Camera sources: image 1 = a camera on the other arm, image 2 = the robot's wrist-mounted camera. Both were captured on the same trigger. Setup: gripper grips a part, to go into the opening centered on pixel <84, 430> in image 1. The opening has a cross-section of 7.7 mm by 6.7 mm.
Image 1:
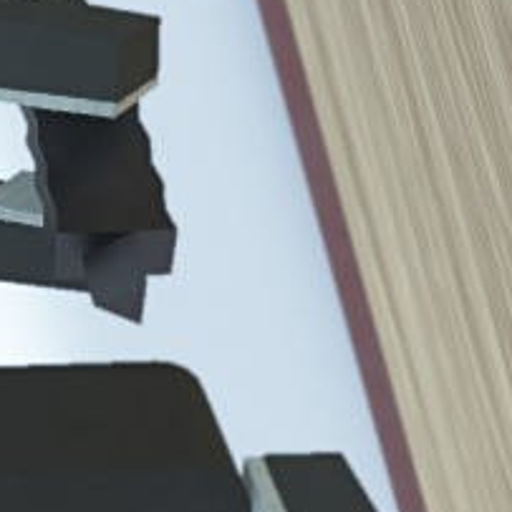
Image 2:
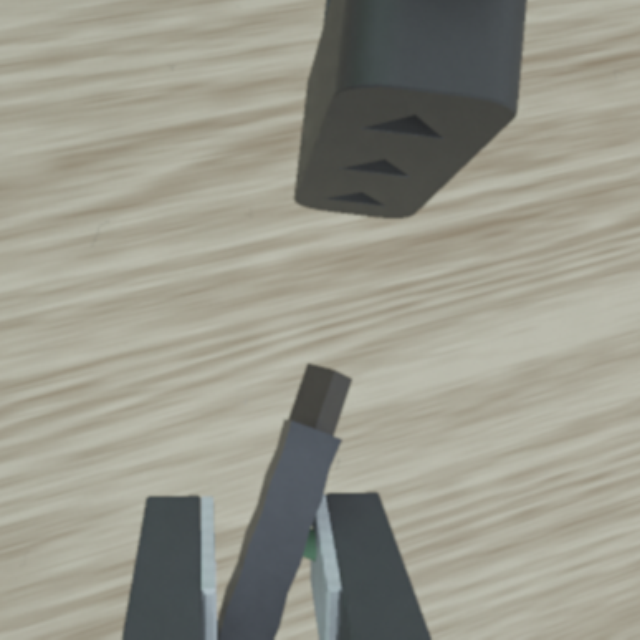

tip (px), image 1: (127, 306)
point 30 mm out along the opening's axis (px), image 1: (35, 263)
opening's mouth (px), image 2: (357, 199)
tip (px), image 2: (331, 370)
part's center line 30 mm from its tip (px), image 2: (253, 600)
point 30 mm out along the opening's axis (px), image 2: (331, 444)
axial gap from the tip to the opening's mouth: 20.9 mm
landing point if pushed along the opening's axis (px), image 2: (349, 210)
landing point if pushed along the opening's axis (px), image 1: (173, 427)
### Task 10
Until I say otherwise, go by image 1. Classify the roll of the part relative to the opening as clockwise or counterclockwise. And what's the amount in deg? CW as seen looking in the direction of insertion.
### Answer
clockwise, 0.7°
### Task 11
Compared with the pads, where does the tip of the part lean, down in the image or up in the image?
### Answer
down
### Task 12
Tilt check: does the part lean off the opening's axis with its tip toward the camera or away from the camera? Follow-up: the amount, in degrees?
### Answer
away, 11.8°
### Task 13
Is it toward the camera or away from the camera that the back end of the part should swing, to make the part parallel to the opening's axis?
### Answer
away
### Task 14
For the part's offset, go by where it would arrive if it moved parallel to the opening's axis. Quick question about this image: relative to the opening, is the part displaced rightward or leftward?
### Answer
It's displaced rightward.
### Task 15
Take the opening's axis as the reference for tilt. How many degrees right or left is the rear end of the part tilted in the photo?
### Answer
4.3° right.
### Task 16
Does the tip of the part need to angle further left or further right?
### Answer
Further right
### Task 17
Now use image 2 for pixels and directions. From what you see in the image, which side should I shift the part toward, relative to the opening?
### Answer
The right
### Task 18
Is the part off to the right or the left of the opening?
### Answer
It's off to the left.
